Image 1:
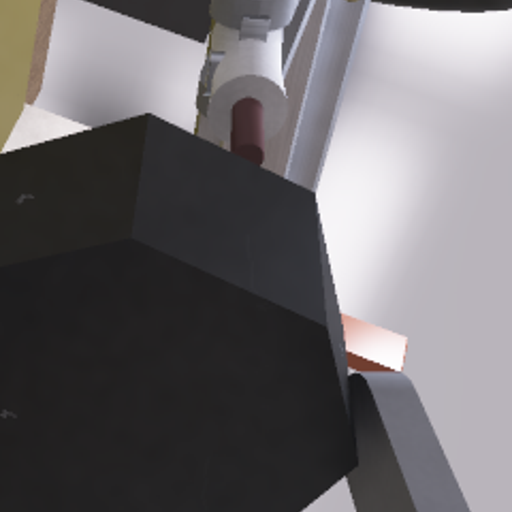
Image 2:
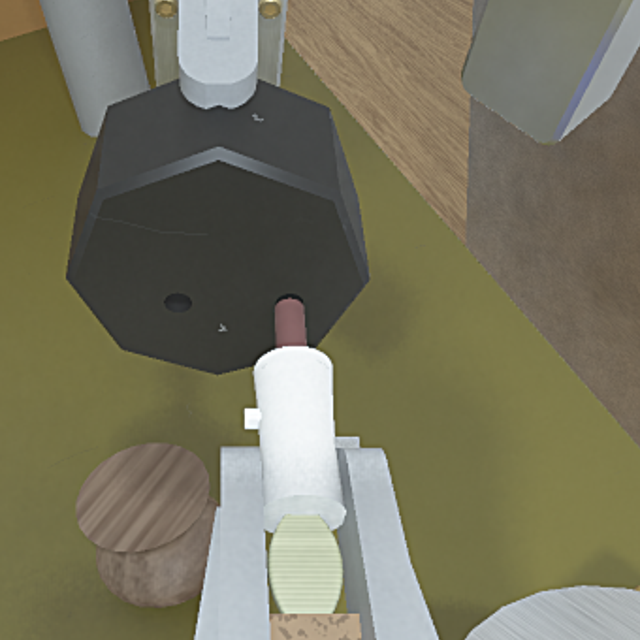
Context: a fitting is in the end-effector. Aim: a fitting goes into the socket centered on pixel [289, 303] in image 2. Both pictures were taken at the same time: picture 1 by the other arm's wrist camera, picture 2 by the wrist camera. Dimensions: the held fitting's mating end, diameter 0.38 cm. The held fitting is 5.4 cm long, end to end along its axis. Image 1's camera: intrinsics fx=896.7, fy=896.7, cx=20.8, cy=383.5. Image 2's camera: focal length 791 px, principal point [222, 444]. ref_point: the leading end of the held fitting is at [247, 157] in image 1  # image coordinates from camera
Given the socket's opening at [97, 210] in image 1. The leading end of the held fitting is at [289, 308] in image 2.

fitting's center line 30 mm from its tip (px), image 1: [246, 38]
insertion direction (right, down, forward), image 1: [-0.17, 0.71, -0.68]
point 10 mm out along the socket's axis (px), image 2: [292, 353]
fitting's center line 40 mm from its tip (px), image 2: [307, 604]
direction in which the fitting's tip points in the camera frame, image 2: [0.00, -0.83, 0.55]
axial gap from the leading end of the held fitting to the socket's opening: 16 mm
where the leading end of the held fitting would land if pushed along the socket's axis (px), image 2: [283, 225]
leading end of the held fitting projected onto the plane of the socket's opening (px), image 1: [247, 242]

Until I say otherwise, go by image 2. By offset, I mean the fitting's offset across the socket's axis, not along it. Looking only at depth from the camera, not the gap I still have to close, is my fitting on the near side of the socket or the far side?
It's on the near side.

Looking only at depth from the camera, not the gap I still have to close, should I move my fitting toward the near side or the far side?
Toward the far side.

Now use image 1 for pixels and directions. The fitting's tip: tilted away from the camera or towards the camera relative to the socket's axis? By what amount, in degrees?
0°
